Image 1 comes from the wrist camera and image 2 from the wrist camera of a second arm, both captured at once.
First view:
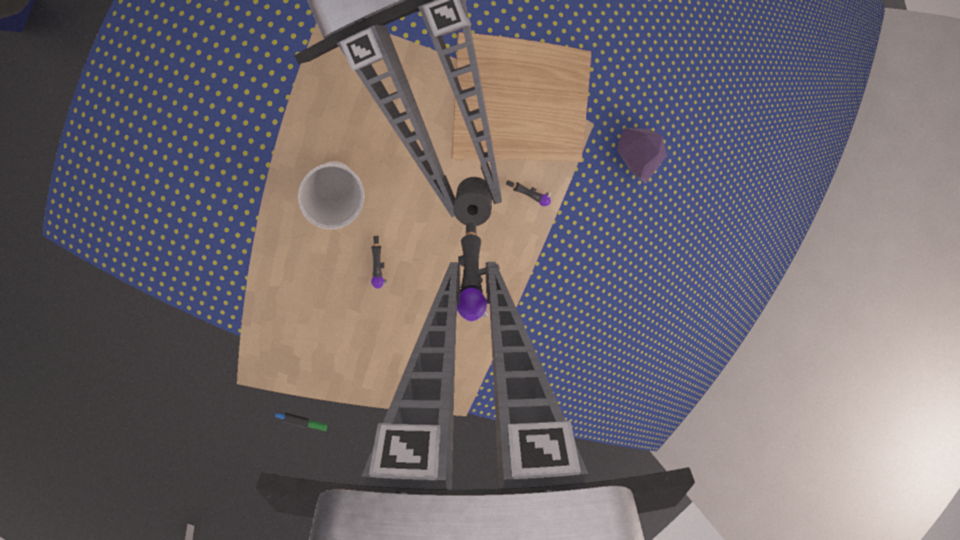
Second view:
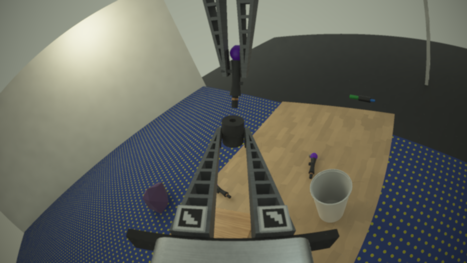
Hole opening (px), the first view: [472, 209]
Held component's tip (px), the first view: [471, 226]
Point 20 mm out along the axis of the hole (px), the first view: [470, 227]
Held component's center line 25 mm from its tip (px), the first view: [471, 262]
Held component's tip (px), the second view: [234, 107]
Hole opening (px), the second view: [232, 120]
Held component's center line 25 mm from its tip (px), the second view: [236, 79]
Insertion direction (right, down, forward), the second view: [0.00, 0.85, 0.53]
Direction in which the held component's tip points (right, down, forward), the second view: [-0.05, 0.96, 0.27]
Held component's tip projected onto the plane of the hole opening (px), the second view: [234, 118]
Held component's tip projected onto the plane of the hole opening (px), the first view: [472, 216]
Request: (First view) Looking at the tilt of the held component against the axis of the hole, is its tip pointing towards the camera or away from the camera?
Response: Towards
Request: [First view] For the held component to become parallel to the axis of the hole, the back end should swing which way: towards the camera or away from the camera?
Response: Towards
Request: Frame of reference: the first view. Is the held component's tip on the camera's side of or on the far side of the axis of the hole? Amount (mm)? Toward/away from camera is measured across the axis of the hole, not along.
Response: 4 mm to the far side
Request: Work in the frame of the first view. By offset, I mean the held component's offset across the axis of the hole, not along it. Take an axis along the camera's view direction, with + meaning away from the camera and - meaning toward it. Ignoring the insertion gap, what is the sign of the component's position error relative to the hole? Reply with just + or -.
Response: +
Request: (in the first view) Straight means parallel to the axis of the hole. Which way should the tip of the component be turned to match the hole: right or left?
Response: Right
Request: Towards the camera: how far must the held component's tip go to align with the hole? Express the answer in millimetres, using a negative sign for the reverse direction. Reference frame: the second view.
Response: +4
